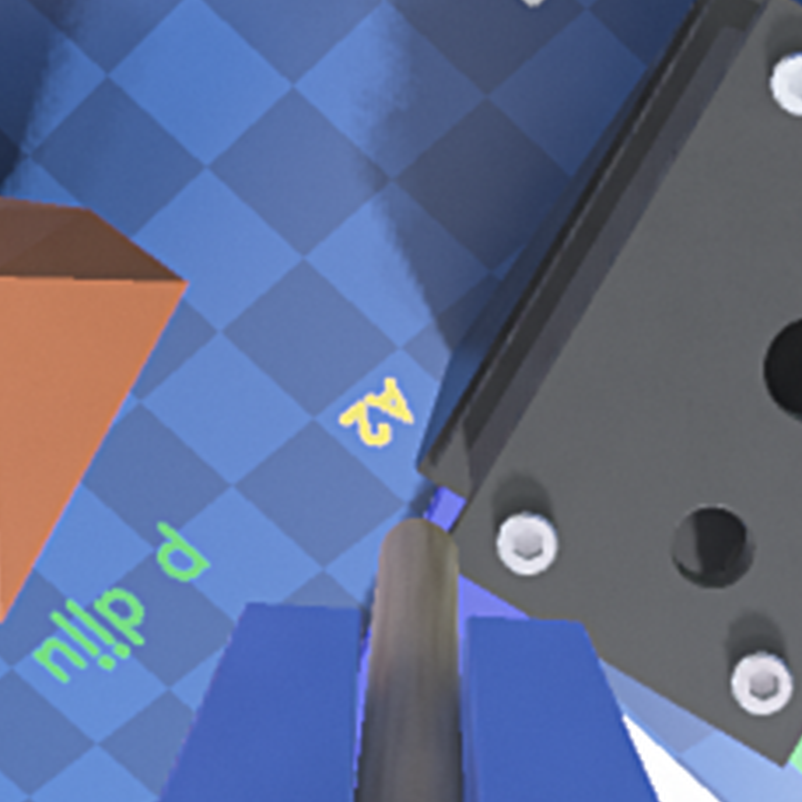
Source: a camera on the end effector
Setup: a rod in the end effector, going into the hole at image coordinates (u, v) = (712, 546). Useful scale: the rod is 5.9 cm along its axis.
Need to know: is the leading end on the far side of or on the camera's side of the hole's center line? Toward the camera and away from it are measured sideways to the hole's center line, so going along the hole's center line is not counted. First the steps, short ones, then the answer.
Leading end at (418, 555), hole at (712, 546)
Gap along the axis ≈ 6.5 mm
Pushed straight in, it lands at (417, 530)
Its miss has a component of 93.6 px towards the camera
Scale that way ≈ 12.08 px/mm
Offset = 93.6 / 12.08 = 7.7 mm
Final answer: Camera's side
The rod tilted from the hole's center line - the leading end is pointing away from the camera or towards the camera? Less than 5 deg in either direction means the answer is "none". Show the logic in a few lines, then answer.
If it were straight, the rod would be seen about 18° from end-on
It's seen about 17° from end-on
Its back end leans 18 - 17 = 1° towards the camera, so its leading end points away from the camera
Final answer: none
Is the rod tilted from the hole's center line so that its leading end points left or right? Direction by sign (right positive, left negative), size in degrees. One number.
1
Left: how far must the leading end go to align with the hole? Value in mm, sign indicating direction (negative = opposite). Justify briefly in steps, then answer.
Leading end at (418, 555), hole at (712, 546)
Gap along the axis ≈ 6.5 mm
Pushed straight in, it lands at (417, 530)
Its miss has a component of 279.9 px left
Scale that way ≈ 12.08 px/mm
Offset = 279.9 / 12.08 = 23.2 mm
Final answer: -23.2
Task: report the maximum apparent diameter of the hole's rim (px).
78 px
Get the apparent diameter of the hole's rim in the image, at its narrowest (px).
77 px
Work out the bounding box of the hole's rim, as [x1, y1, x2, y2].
[674, 507, 751, 585]
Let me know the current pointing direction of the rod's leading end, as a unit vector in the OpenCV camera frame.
[0.05, 0.00, 1.00]
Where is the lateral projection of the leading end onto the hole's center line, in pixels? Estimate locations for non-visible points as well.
(726, 572)
